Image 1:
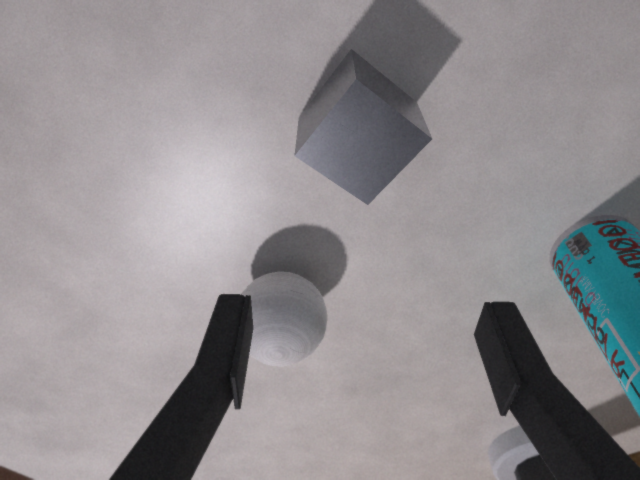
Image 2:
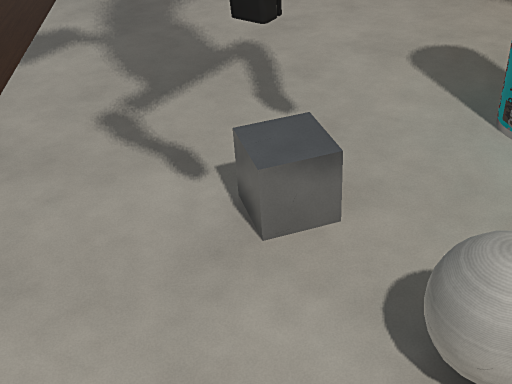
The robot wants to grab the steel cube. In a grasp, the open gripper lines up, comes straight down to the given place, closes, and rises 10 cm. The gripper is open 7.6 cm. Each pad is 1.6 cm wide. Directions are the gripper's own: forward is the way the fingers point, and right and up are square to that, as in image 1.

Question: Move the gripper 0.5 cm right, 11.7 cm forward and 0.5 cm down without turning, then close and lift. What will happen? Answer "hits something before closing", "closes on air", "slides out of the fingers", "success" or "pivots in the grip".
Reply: slides out of the fingers
